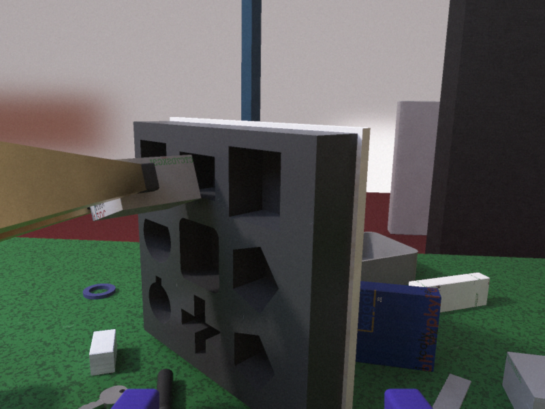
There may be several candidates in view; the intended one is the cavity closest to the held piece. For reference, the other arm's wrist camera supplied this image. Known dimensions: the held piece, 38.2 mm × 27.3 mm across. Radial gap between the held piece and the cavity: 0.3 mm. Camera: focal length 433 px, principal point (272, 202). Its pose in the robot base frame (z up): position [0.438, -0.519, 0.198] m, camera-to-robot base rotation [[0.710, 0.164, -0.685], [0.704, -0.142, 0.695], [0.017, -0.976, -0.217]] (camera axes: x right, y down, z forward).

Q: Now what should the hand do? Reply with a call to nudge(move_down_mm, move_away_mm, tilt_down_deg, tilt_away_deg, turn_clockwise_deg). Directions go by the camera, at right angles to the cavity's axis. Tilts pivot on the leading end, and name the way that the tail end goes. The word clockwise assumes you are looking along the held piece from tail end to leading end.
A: nudge(-3.5, -5.3, 1, 2, 20)

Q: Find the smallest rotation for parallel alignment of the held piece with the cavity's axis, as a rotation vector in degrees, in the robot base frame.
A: [1, 0, -2]

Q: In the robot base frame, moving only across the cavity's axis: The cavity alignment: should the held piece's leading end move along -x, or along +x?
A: +x

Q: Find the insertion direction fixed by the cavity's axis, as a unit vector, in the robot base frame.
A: [0.01, 1.00, 0.00]

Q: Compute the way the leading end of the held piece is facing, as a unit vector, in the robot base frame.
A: [-0.03, 1.00, -0.02]
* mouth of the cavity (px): (196, 175)
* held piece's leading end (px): (179, 183)
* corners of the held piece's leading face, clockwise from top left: (159, 169), (191, 154), (201, 198), (168, 209)
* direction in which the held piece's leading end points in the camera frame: [0.68, -0.13, 0.72]
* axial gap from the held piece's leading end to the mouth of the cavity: 10.3 mm
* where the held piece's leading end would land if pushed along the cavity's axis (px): (192, 181)
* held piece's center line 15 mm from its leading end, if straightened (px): (158, 185)
